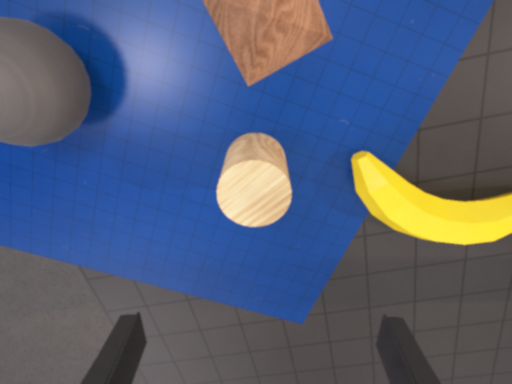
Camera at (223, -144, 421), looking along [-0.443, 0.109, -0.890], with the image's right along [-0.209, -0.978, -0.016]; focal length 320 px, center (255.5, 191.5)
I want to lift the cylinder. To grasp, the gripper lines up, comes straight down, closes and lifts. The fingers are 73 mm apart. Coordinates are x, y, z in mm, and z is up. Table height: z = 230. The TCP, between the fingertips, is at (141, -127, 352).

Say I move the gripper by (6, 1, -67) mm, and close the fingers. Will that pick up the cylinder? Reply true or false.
false

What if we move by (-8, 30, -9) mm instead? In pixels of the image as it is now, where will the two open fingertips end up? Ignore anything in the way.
(81, 332) and (285, 334)

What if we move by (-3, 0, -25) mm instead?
(167, 278) and (358, 280)

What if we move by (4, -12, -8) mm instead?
(182, 292) and (409, 294)
